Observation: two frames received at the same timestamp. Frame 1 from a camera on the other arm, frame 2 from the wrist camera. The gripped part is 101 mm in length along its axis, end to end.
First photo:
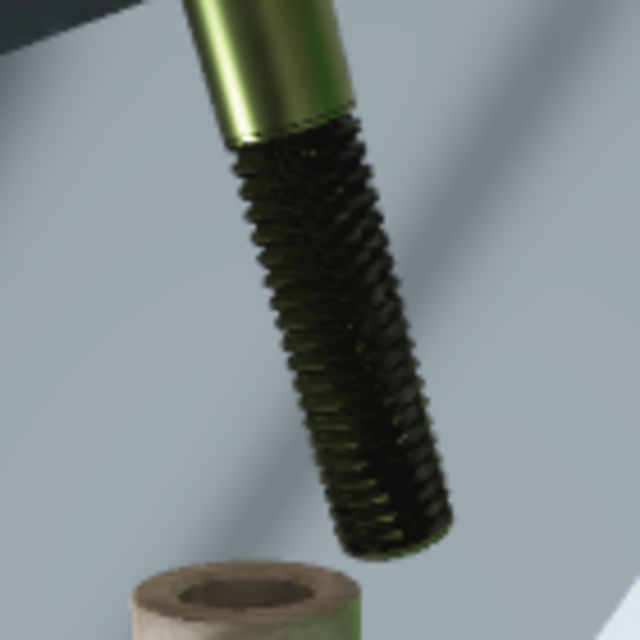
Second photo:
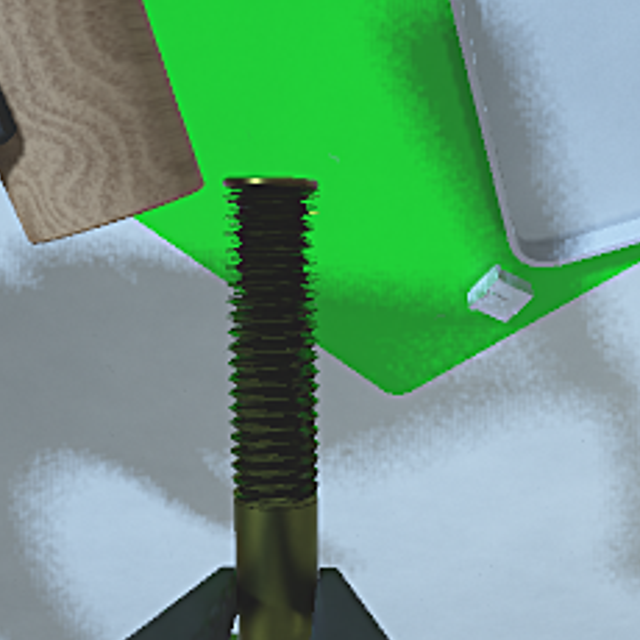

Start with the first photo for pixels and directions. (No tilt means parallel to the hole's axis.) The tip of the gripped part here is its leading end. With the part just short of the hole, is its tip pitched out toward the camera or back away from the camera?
Back away from the camera
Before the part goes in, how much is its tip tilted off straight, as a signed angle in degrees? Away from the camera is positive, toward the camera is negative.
+13°
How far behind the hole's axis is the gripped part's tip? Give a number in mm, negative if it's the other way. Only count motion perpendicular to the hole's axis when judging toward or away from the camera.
16.7
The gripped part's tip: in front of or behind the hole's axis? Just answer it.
behind
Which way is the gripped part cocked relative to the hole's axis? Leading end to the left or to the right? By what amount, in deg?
14 degrees right
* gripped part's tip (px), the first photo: (397, 533)
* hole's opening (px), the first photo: (246, 587)
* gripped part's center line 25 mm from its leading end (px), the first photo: (350, 352)
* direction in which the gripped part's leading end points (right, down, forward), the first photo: [0.24, 0.83, 0.51]
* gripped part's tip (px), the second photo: (271, 179)
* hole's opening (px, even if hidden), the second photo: (119, 214)
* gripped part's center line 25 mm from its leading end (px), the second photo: (273, 341)
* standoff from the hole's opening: 2.5 mm
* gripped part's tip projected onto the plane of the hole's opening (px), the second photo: (265, 163)
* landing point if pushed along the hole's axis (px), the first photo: (397, 552)
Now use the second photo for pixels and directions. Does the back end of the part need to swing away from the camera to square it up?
Yes
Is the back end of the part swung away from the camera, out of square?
No
